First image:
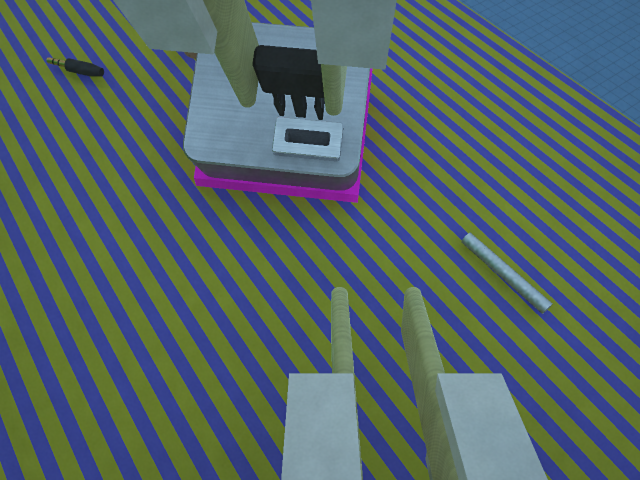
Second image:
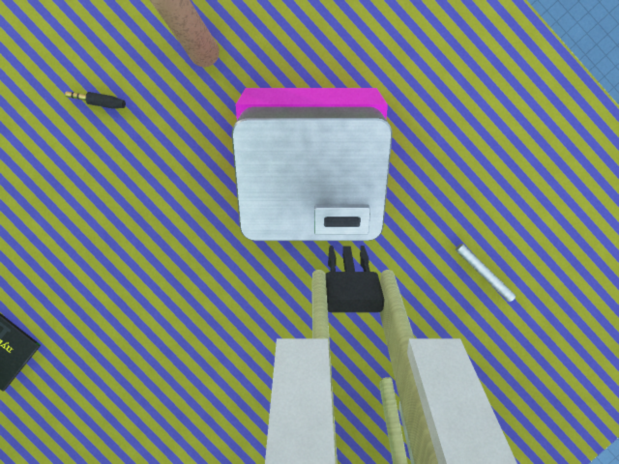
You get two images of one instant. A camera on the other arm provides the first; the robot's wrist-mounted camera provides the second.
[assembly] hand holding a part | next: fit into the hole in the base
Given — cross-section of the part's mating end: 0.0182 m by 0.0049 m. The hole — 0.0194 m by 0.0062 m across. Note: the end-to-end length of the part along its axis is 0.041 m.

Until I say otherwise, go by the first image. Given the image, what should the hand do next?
It's lined up and straight, so slide it straight in.
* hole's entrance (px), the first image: (307, 137)
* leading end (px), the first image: (301, 111)
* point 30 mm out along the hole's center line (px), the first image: (301, 110)
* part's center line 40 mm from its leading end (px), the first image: (290, 60)
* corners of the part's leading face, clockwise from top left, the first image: (280, 103), (324, 107), (322, 120), (279, 115)
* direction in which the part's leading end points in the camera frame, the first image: [0.05, 0.13, 0.99]
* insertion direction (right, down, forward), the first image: [0.05, 0.13, 0.99]
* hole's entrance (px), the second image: (342, 222)
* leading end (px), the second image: (346, 250)
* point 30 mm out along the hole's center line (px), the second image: (346, 251)
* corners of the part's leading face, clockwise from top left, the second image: (329, 245), (364, 245), (363, 254), (328, 254)
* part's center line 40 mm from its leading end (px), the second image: (354, 303)
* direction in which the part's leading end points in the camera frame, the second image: [0.00, -0.48, 0.88]
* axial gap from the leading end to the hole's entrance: 28.8 mm
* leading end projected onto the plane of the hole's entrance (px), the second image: (342, 222)
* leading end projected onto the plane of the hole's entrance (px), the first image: (307, 137)
